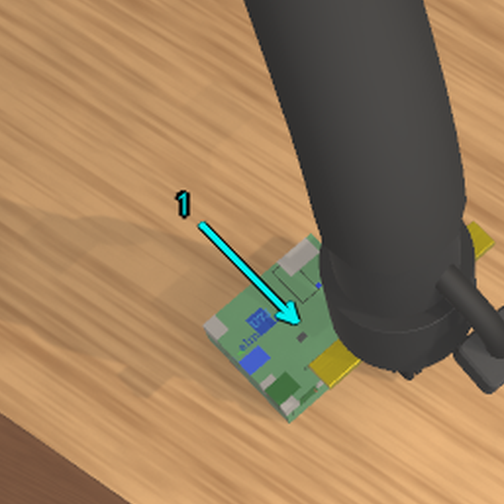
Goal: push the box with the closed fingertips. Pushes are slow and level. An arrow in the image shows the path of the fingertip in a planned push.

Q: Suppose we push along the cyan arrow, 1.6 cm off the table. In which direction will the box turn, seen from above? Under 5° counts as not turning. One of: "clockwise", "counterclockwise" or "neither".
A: neither
